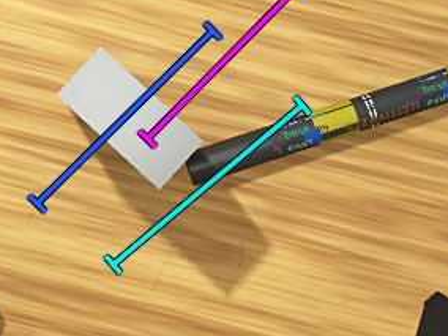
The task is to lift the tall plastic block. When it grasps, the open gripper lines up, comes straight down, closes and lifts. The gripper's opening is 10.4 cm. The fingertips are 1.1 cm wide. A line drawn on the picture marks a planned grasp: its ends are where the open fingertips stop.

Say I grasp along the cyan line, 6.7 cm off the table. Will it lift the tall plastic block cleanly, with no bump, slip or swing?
No
